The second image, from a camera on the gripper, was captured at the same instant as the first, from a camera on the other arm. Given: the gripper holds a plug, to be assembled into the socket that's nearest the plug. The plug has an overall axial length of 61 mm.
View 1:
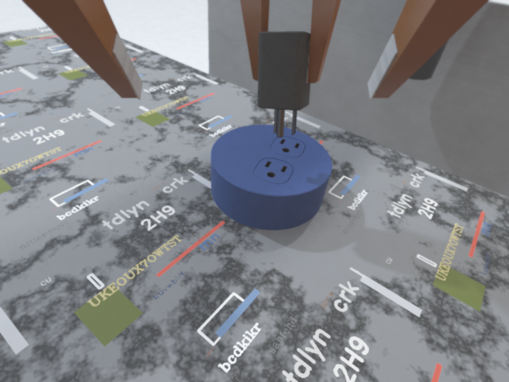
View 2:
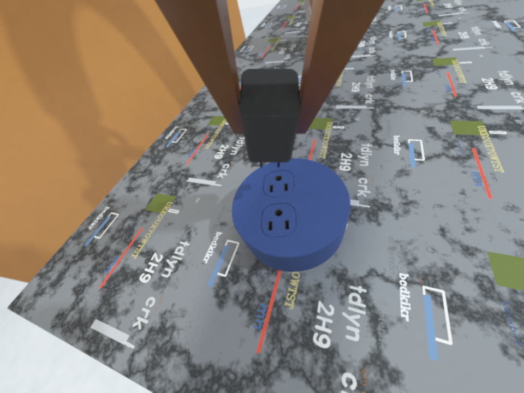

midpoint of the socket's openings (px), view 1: (273, 170)
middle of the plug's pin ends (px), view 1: (282, 135)
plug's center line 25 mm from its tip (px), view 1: (284, 96)
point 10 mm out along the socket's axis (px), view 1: (275, 159)
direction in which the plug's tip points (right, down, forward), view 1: [-0.02, 0.92, 0.39]
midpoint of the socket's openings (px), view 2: (278, 183)
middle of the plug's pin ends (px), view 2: (269, 157)
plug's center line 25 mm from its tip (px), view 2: (269, 137)
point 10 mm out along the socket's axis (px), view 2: (276, 175)
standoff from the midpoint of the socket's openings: 30.8 mm
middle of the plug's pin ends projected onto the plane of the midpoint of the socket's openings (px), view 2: (276, 183)
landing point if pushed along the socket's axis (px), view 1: (276, 171)
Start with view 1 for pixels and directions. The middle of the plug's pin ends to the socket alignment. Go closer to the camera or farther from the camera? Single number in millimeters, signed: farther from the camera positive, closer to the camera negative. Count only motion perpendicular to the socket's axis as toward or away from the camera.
0.6
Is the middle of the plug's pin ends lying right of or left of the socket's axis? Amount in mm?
2.1 mm right
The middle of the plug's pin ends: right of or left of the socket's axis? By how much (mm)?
2.1 mm right
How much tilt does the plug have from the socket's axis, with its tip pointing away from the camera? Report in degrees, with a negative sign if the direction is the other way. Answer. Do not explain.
-18
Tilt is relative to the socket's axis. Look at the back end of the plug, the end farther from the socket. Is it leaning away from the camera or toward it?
Away
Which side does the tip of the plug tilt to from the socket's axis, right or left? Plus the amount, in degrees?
6 deg right
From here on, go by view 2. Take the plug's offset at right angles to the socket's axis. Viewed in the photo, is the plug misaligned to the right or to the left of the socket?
Left
